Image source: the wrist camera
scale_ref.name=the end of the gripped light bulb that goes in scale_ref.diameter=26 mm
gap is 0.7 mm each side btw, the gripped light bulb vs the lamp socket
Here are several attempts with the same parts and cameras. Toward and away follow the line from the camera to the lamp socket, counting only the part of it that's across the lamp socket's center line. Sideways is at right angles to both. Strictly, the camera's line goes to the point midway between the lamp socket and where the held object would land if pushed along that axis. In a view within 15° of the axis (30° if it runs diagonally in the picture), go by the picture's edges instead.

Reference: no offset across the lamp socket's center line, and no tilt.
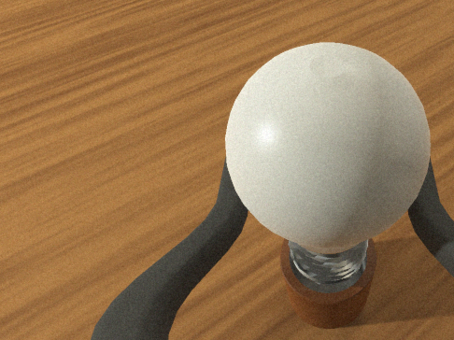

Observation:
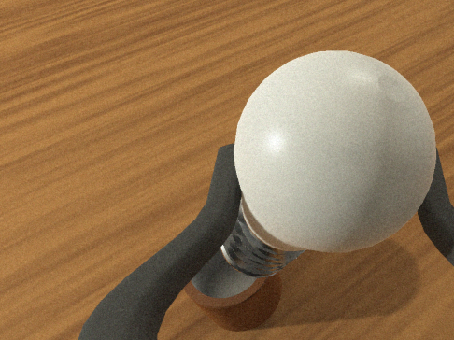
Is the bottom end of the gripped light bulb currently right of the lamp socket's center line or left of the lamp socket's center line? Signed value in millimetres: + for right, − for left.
11.8
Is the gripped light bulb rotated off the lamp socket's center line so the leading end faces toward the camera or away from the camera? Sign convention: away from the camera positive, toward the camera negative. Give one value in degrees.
16

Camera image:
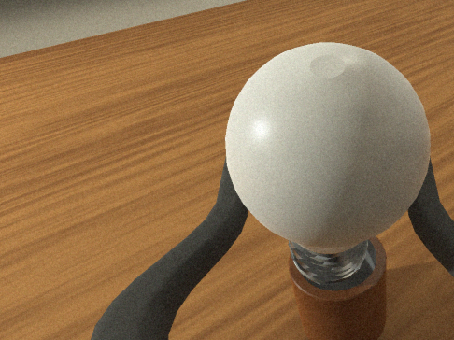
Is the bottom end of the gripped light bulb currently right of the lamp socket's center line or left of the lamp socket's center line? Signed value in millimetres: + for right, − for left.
-2.6
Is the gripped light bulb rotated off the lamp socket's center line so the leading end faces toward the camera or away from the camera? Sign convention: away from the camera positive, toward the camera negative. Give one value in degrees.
18

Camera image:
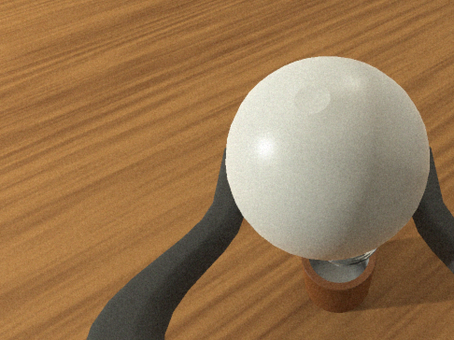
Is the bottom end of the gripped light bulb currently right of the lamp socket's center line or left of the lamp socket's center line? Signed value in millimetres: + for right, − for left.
2.2
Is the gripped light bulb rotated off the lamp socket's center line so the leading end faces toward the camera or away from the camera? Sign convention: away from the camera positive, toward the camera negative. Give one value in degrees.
10

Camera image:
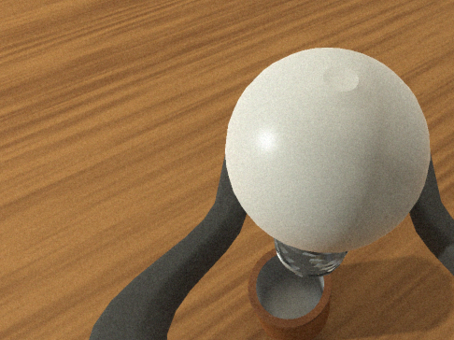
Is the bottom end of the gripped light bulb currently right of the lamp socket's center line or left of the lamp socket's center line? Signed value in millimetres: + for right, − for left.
9.2
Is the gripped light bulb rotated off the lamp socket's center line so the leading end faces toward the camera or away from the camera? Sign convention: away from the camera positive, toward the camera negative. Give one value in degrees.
3

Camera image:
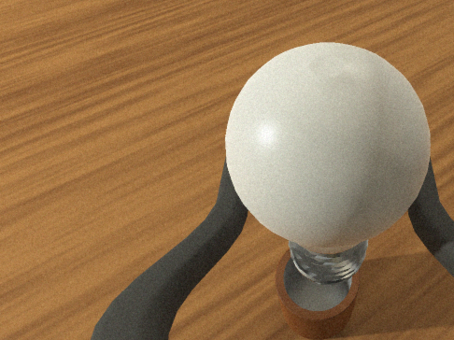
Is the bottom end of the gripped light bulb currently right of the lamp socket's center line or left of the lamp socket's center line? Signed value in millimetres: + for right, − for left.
3.5
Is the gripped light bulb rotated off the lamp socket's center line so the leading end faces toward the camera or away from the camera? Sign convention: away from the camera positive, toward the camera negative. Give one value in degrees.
0

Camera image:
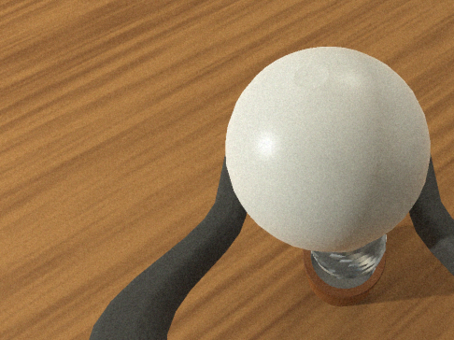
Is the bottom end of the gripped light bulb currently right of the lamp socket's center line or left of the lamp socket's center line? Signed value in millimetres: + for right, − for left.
0.5
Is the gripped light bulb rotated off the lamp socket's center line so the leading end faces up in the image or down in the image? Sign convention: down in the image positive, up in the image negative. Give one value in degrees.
8

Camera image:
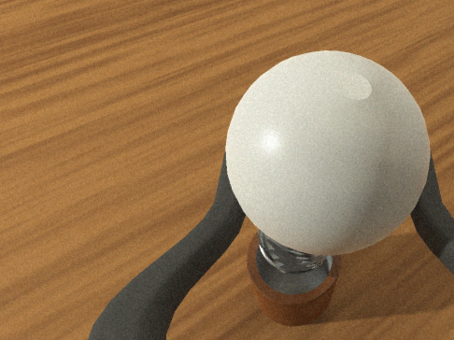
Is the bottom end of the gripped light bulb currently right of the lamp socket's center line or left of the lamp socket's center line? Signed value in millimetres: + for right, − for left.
0.1
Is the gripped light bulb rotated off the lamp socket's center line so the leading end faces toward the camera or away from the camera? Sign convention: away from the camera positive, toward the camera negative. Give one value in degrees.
4
